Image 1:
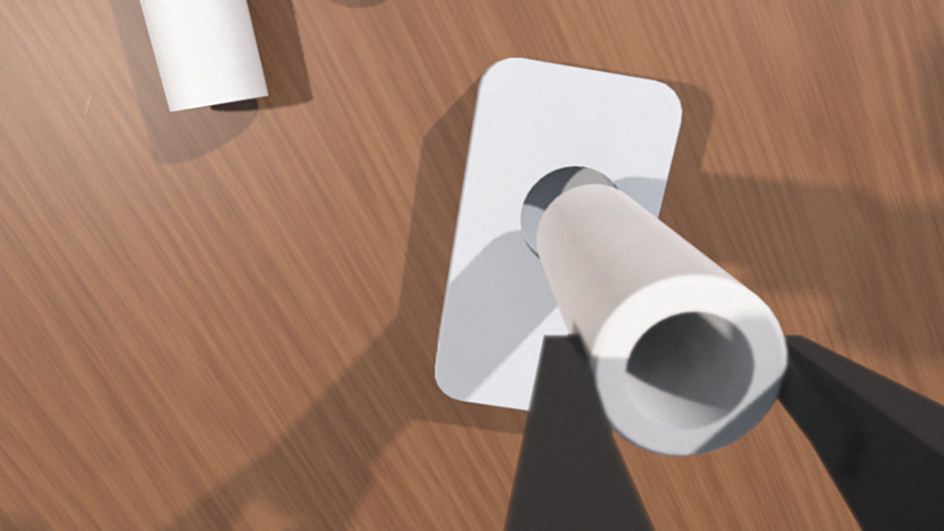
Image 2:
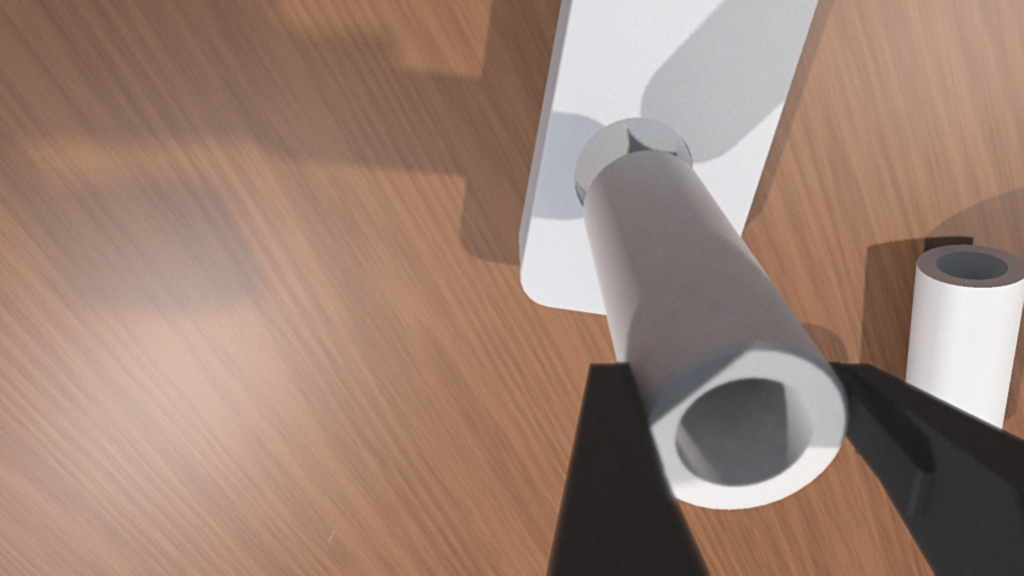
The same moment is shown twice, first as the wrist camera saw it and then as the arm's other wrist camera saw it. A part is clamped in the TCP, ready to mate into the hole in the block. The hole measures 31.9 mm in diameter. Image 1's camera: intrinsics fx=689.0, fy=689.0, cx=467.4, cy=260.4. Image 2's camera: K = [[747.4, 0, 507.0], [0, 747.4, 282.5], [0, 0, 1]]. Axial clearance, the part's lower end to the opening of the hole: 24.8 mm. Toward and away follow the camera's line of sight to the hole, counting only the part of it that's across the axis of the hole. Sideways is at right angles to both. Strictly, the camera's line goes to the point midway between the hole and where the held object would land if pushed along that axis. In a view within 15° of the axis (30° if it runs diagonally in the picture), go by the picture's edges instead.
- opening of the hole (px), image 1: [573, 218]
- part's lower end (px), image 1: [591, 238]
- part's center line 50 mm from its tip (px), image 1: [635, 298]
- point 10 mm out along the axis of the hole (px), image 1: [578, 226]
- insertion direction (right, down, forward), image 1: [0.00, -0.27, 0.96]
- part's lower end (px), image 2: [644, 209]
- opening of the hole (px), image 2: [633, 176]
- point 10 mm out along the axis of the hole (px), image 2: [639, 188]
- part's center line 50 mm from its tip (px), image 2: [689, 312]
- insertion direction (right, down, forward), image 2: [0.00, -0.45, 0.89]
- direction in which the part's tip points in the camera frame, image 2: [0.00, -0.46, 0.89]
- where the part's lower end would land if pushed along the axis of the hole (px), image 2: [629, 176]
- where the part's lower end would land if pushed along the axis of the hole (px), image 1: [577, 218]

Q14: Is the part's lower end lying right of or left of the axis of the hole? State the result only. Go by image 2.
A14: left

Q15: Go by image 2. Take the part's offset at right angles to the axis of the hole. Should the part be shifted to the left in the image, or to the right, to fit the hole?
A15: It should be shifted to the right.

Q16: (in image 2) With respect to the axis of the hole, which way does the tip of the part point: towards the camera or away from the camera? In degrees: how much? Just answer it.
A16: 0°
